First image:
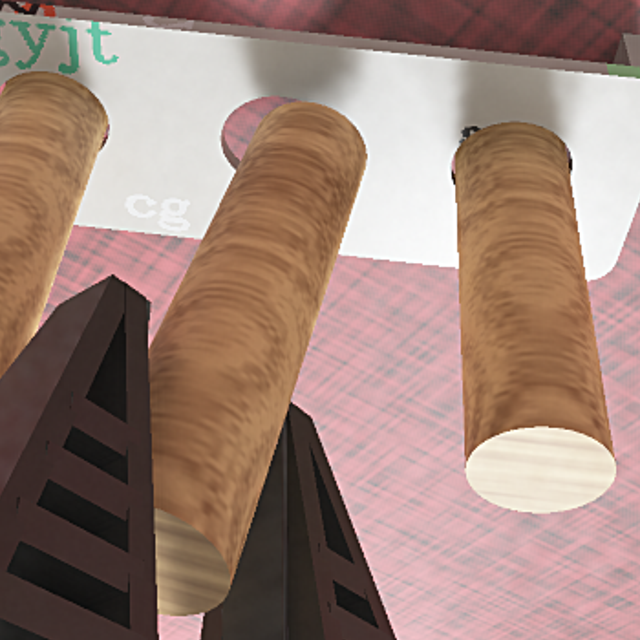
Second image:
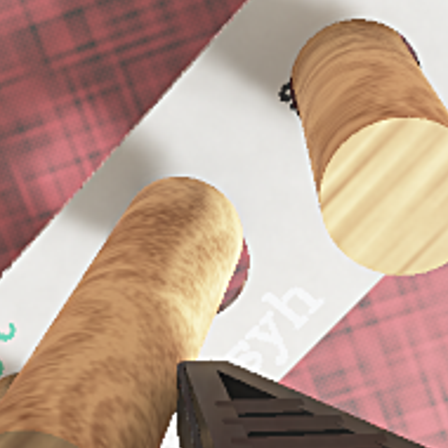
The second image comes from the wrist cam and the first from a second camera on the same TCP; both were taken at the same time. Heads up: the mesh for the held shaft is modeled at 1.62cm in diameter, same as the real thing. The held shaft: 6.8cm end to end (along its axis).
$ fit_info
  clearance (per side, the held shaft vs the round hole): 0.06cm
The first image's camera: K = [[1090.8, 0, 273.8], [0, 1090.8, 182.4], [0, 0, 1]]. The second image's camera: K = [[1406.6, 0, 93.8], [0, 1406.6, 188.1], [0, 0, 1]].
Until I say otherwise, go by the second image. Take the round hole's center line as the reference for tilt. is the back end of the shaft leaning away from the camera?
yes

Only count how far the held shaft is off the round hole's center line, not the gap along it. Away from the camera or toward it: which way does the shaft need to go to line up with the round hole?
away

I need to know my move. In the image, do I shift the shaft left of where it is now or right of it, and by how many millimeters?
Right of it, 1 mm

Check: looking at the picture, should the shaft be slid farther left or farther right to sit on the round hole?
Farther right

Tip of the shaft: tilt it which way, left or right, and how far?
9° to the left
